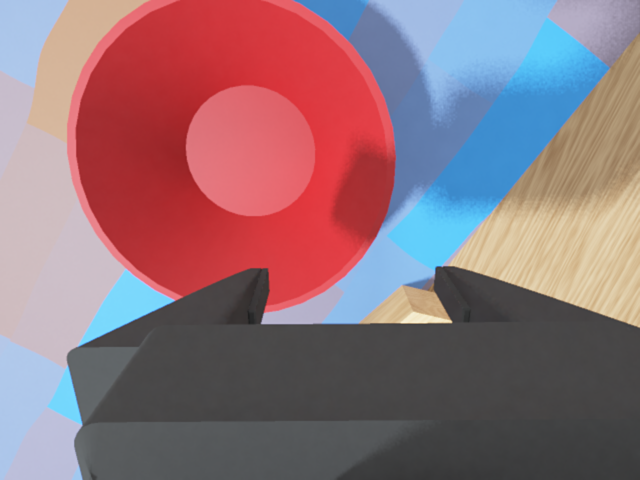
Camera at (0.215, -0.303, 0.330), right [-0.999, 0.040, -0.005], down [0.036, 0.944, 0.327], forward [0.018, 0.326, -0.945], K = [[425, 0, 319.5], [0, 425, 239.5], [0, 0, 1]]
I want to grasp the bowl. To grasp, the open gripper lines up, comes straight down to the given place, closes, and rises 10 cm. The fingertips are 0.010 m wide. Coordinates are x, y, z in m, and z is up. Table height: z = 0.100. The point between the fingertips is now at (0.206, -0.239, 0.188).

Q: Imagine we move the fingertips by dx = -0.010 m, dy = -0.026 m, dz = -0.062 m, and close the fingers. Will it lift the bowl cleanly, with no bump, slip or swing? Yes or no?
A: No

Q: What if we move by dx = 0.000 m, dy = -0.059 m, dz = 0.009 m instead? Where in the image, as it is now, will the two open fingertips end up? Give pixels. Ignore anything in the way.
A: (250, 112) and (450, 110)

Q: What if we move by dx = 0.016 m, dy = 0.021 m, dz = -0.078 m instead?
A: (259, 256) and (368, 255)

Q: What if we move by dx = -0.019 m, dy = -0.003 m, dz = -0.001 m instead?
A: (321, 268) and (486, 267)

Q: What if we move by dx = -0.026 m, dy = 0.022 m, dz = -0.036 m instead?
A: (339, 289) and (470, 288)

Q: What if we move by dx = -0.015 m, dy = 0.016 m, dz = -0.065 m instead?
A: (314, 255) and (430, 254)

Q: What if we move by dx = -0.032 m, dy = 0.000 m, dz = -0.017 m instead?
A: (353, 258) and (503, 257)

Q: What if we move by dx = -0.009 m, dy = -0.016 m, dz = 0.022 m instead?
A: (287, 261) and (484, 259)
